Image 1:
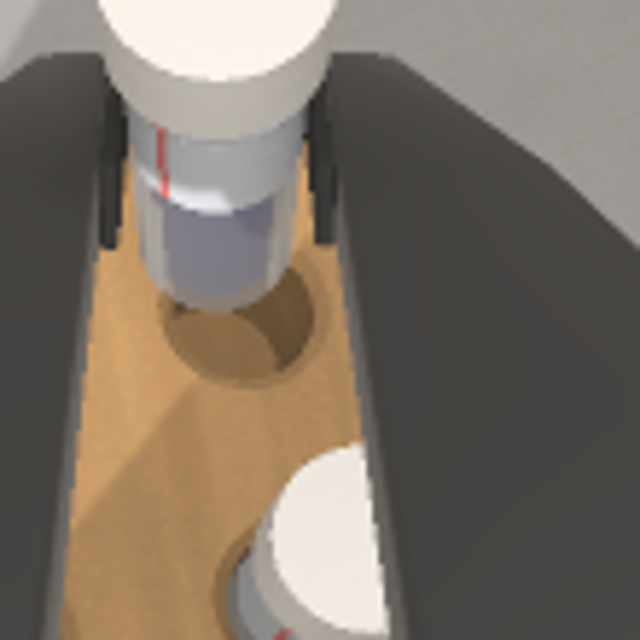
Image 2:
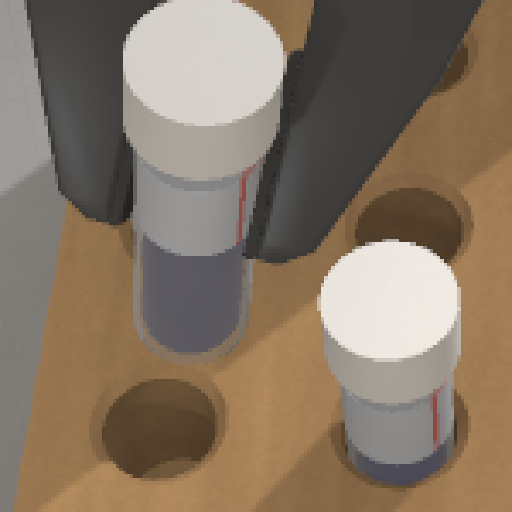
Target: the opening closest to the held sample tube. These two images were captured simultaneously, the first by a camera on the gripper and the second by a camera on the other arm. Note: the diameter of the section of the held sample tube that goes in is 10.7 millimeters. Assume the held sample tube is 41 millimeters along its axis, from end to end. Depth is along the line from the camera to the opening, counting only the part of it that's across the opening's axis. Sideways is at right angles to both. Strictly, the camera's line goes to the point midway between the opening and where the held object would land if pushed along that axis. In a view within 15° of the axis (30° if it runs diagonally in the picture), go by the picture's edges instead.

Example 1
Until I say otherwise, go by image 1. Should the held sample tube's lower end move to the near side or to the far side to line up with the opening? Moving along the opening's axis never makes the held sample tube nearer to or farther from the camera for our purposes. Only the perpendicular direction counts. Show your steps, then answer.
Image 1: tip at [215, 244], opening at [245, 307]
Image 2: tip at [190, 319], opening at [158, 422]
Let g be the gap along the axis, d the offset away from image 1's camera, and s the offset to the right in image 1
s ≈ -4.0 mm
In image 1 it looks 3.1 mm out along the axis: 0.35 g + 0.94 d + 0.03 s = 3.1
In image 2 it looks 8.4 mm out along the axis: 0.51 g - 0.53 d + 0.68 s = 8.4
Solving: g = 18.3 mm, d = -3.4 mm
Answer: far side
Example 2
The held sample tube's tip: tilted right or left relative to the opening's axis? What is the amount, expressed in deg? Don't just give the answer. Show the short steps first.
Tip at [215, 244]
30 mm back along its center line: [216, 60]
If it were straight, that would be at [291, 66]
The difference has a component of 70.4 px left
At about 17.43 px/mm, that's 70.4 / 17.43 = 4.0 mm
Its top leans asin(4.0 / 30) = 8° that way, so its tip points right
Answer: right, 8°
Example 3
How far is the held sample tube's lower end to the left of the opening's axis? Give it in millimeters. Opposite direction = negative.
4.0
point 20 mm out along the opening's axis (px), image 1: [289, 220]
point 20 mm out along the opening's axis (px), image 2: [132, 313]
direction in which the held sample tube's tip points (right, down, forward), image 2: [-0.10, 0.63, 0.77]
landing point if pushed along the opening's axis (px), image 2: [211, 418]
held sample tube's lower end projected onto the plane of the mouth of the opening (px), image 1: [181, 322]
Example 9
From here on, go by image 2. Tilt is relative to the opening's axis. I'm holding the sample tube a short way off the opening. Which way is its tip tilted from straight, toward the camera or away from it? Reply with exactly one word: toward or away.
away
